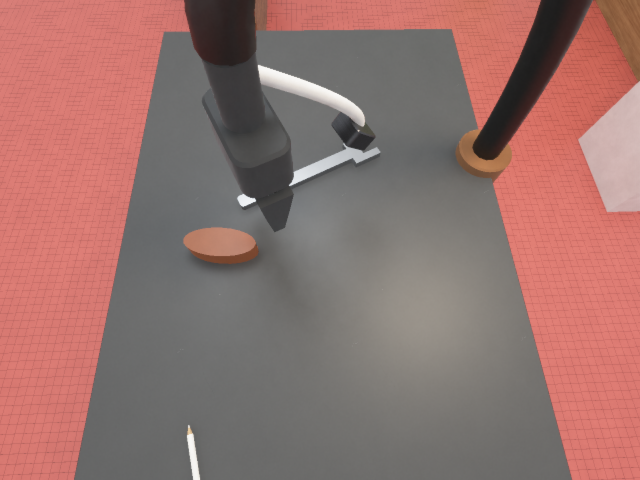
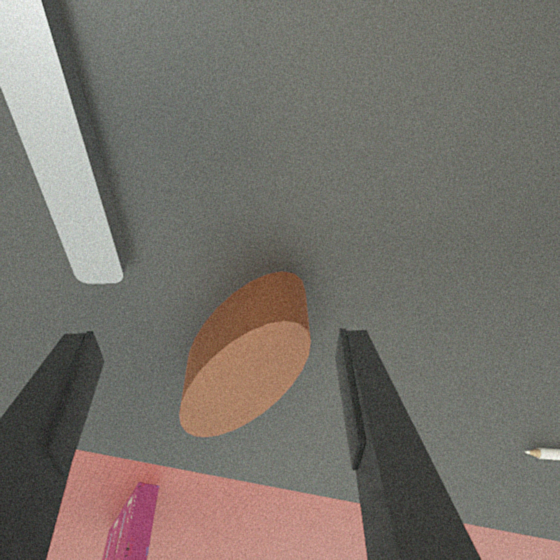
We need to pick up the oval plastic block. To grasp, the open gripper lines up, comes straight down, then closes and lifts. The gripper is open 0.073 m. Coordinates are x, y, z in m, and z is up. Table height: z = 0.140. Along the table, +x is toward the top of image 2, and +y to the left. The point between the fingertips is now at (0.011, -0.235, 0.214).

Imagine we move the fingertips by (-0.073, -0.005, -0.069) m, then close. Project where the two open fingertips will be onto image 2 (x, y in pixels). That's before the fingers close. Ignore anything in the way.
(180, 335) and (319, 334)

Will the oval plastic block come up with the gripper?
Yes
